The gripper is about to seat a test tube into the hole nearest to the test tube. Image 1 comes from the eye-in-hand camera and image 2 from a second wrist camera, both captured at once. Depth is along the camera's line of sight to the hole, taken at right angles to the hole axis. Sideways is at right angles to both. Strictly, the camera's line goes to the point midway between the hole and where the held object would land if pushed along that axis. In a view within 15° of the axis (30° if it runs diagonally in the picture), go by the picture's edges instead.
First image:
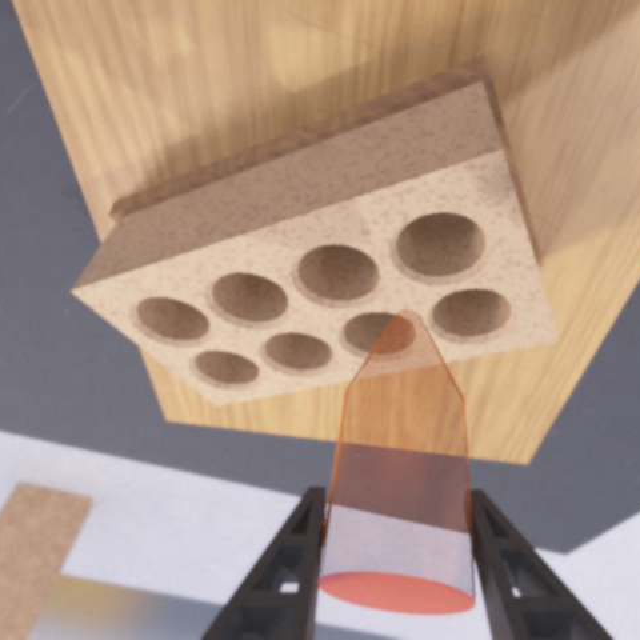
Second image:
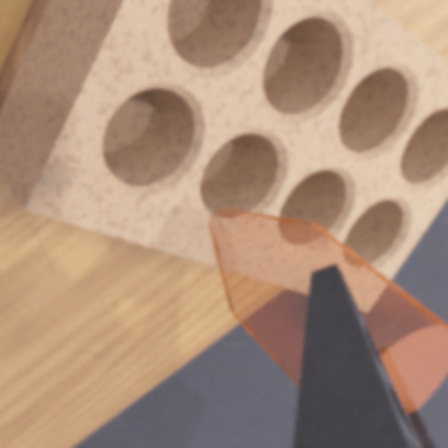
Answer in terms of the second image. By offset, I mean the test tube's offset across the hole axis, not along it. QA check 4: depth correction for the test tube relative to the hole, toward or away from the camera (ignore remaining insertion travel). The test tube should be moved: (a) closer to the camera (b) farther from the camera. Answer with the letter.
a
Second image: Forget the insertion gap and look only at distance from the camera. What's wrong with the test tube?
Too far from the camera.
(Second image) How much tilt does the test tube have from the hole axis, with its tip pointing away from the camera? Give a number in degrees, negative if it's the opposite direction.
-3
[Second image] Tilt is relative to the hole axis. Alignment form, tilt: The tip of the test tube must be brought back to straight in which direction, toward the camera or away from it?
The tip must be brought back 3° away from the camera.
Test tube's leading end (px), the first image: (408, 317)
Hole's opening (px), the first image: (440, 251)
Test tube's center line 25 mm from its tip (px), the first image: (402, 422)
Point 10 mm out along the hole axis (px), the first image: (443, 278)
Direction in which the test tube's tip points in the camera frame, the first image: [0.11, -0.66, 0.74]
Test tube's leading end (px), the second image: (220, 219)
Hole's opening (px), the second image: (153, 141)
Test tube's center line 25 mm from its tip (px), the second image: (294, 287)
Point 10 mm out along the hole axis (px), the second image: (174, 158)
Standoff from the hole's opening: 24.3 mm
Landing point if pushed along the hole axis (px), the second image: (165, 173)
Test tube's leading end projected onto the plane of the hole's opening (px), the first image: (406, 243)
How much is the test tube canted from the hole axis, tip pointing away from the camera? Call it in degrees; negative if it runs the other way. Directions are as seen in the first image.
+1
